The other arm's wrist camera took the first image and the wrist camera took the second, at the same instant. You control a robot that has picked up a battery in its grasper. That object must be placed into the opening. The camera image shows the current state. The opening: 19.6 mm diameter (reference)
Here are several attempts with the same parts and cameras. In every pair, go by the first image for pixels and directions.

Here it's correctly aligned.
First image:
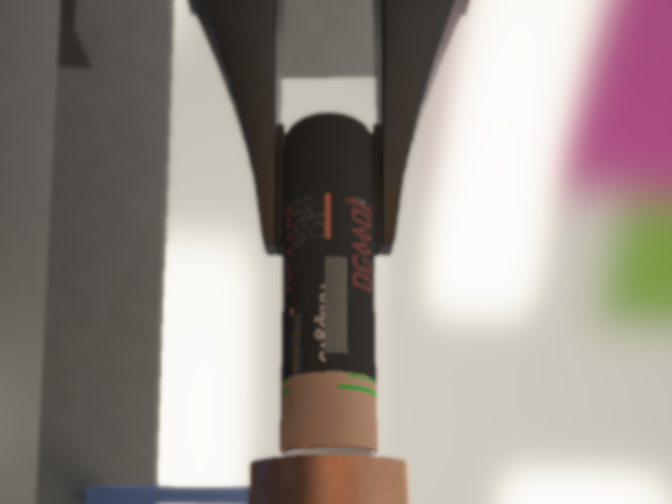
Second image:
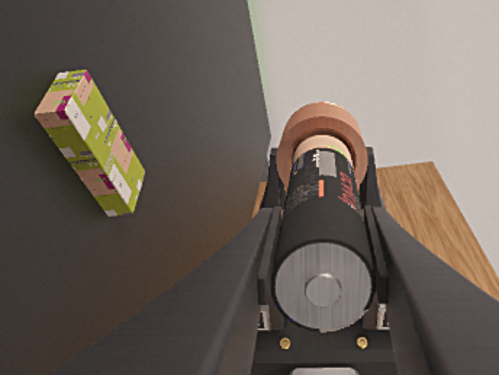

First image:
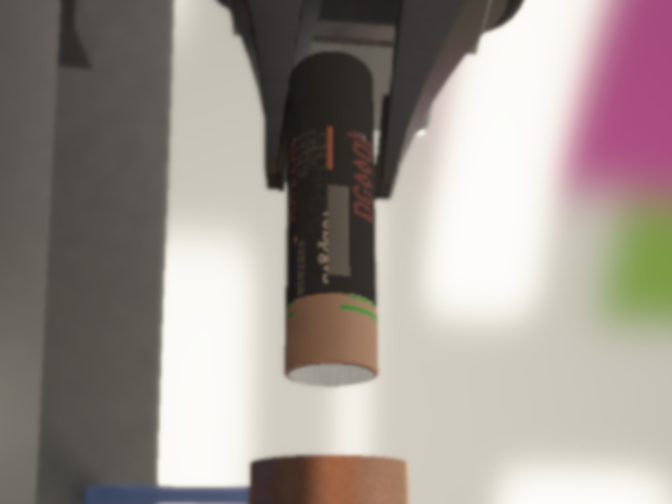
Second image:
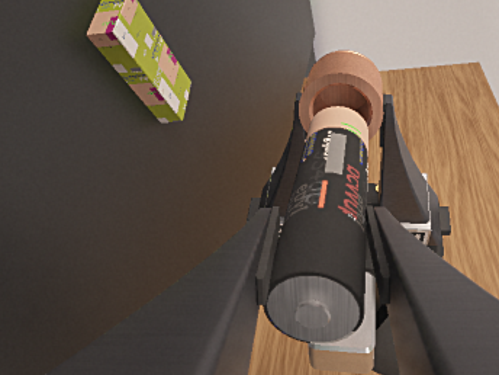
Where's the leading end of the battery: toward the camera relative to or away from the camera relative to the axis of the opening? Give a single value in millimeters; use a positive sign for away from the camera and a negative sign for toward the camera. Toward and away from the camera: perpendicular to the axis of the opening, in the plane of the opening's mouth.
+1.7

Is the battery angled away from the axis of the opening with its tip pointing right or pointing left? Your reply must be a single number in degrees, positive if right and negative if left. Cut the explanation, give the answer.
0

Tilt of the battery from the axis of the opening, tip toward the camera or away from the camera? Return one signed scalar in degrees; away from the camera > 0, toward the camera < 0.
0
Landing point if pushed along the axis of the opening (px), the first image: x=331, y=465

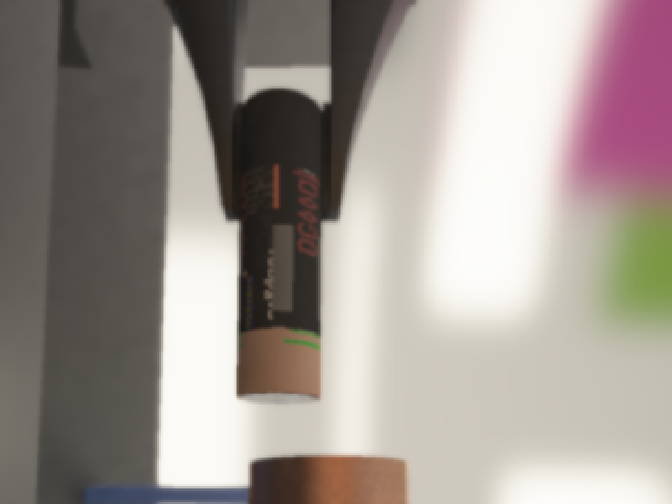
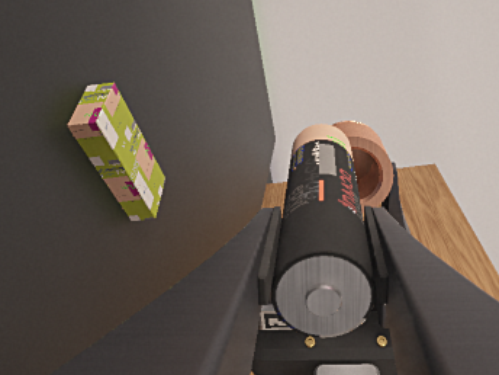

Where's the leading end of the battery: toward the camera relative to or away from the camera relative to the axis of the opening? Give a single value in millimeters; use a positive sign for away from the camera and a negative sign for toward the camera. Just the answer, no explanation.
+14.6

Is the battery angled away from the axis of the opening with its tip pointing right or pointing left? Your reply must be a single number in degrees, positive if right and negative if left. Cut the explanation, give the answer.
0

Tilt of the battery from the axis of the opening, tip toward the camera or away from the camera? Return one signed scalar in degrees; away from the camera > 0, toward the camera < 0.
+5
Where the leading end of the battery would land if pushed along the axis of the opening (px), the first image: x=277, y=472

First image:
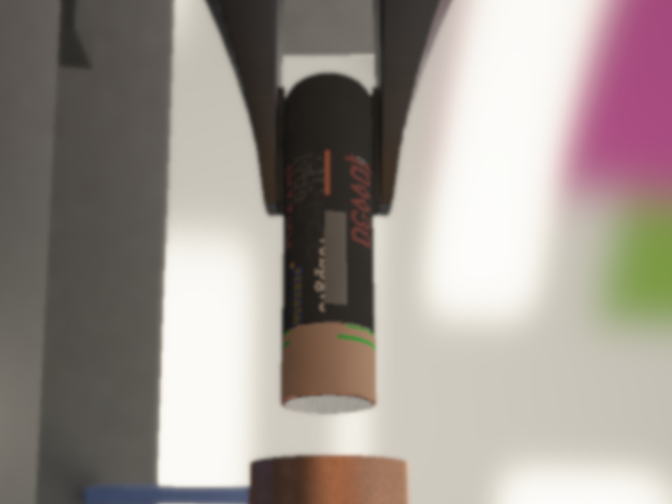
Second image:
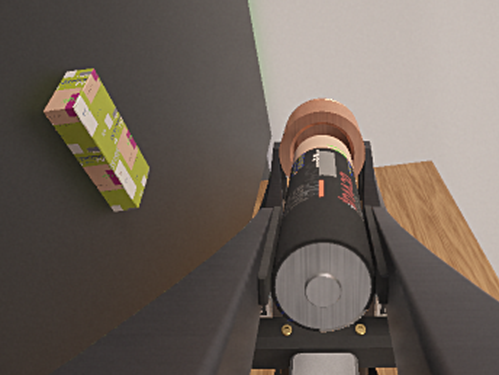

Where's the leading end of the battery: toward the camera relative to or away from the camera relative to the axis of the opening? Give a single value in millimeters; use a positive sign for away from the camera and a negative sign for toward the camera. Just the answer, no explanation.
+0.4

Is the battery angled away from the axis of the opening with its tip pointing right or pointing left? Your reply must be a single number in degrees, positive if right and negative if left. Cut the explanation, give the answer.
0

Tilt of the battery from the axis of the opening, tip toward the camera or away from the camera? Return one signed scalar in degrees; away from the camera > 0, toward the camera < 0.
0
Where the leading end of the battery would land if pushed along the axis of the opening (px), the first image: x=328, y=464
